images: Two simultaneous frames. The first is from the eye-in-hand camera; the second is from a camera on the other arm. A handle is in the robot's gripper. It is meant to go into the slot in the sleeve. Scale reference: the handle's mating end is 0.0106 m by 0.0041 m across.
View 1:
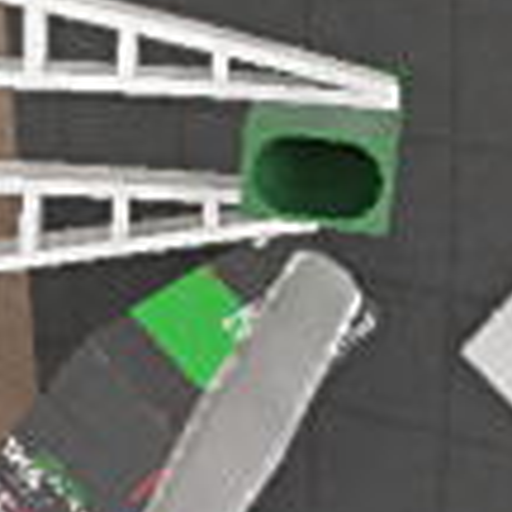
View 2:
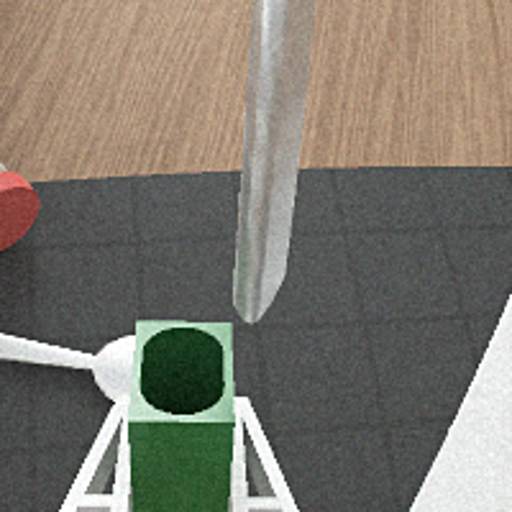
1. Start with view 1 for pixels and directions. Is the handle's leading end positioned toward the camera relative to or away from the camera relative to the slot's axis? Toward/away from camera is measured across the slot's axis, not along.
Away

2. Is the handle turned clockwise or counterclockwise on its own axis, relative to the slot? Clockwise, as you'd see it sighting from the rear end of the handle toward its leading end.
Clockwise

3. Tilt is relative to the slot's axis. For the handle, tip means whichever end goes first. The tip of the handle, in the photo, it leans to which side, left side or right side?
right

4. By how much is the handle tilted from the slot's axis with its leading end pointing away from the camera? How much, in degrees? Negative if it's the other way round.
-1.2

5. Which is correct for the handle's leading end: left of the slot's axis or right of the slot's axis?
Right

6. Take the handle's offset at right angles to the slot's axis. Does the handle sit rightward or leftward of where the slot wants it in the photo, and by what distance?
Rightward, 4.9 mm
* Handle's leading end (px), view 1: (330, 270)
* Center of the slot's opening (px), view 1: (316, 177)
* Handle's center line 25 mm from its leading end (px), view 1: (288, 344)
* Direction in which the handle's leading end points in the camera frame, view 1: [0.37, -0.50, 0.78]
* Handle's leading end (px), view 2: (257, 307)
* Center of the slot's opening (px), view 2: (182, 368)
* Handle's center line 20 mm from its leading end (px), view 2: (268, 190)
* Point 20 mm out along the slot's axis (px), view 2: (183, 248)
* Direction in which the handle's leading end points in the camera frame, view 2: [0.00, 0.67, 0.74]
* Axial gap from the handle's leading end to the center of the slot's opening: 8.1 mm
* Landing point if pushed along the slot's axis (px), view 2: (253, 352)
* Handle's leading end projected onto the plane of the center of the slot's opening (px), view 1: (335, 249)
